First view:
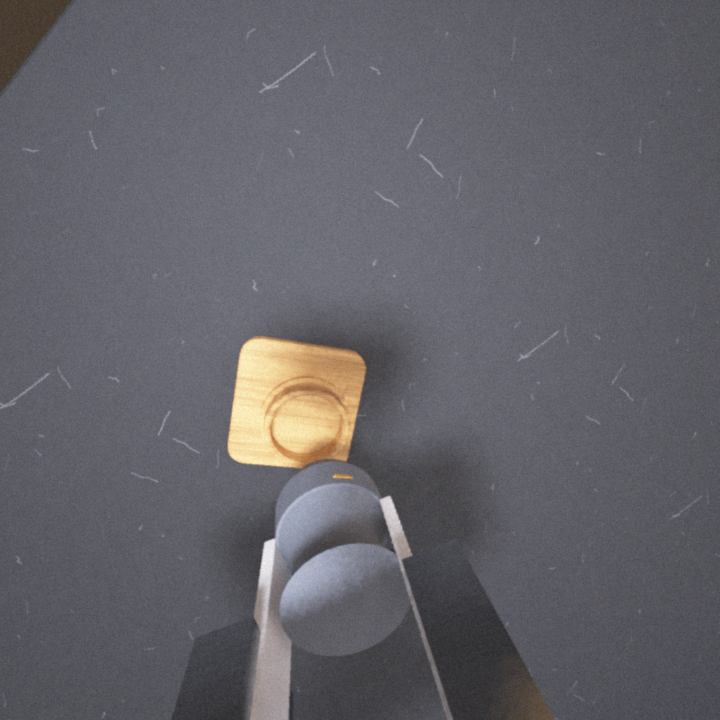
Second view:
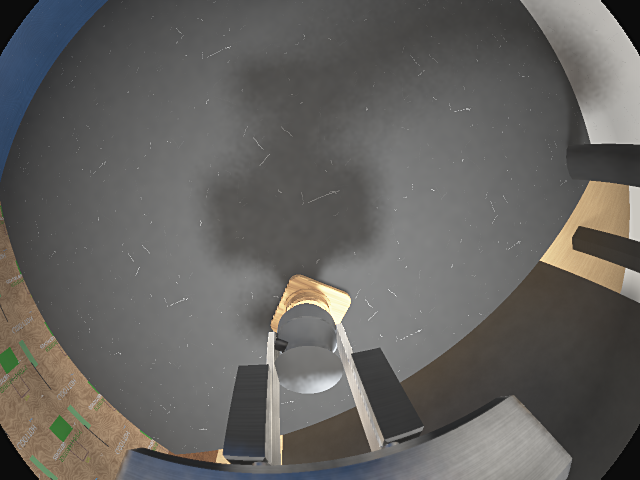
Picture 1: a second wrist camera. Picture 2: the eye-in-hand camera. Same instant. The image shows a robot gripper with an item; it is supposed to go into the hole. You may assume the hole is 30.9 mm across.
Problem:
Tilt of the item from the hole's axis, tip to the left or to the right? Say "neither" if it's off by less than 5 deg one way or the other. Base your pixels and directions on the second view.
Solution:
neither
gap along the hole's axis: 28.1 mm
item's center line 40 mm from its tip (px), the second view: (307, 362)
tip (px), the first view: (325, 494)
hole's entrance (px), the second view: (308, 317)
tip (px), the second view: (306, 322)
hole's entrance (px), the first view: (307, 430)

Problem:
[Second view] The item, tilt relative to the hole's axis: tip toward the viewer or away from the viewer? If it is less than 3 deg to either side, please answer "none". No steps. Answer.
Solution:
none
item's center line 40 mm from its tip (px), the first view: (343, 578)

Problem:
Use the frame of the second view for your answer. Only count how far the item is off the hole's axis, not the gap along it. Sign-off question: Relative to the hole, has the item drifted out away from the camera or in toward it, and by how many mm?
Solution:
In toward the camera, 13.7 mm

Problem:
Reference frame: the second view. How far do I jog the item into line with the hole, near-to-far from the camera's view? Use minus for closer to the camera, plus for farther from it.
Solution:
+13.7 mm
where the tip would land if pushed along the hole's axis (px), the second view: (305, 302)
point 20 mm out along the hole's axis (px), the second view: (309, 331)
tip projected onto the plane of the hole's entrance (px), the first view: (318, 456)
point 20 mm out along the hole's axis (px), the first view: (310, 453)
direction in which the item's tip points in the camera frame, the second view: [-0.06, -0.21, 0.98]

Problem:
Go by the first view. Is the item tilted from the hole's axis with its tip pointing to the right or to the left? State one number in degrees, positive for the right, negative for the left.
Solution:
-1
